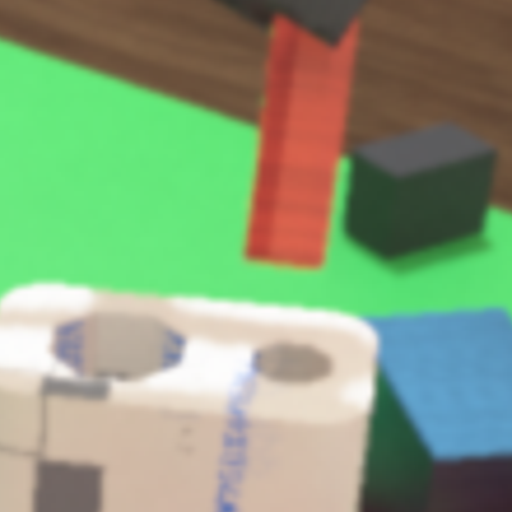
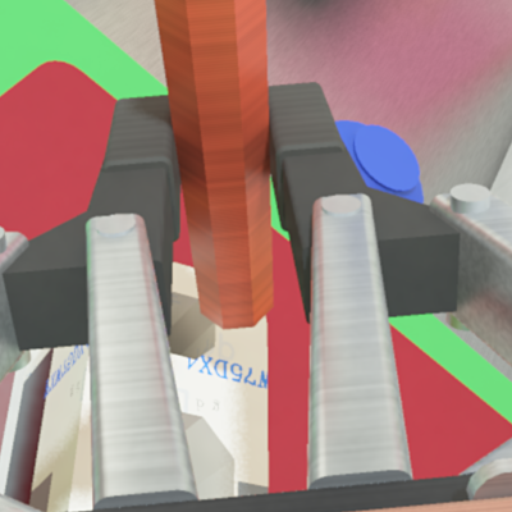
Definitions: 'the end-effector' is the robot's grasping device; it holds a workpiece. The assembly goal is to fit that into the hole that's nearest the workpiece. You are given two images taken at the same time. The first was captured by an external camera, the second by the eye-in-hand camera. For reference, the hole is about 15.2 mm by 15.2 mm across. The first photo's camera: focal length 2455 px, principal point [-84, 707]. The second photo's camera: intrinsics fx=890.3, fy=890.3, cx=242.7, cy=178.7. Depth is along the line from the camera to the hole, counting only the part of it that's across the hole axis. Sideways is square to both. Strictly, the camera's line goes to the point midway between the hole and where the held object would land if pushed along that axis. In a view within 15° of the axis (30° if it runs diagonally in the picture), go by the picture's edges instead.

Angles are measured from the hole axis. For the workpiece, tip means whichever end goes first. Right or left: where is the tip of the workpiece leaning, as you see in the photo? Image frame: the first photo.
left

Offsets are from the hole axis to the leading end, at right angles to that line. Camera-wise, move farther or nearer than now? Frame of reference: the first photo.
Farther

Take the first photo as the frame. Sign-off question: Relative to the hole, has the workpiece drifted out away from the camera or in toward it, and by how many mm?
In toward the camera, 2 mm

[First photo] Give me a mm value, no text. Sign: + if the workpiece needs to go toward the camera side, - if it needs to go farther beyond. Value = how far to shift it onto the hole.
-2

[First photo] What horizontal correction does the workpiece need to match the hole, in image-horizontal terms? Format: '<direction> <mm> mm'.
right 4 mm

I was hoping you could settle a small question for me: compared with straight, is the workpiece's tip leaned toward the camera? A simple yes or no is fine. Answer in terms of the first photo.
Yes

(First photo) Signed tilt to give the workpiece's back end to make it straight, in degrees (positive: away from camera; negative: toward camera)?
-31°

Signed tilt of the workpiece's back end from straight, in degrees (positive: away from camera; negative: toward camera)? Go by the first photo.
+31°
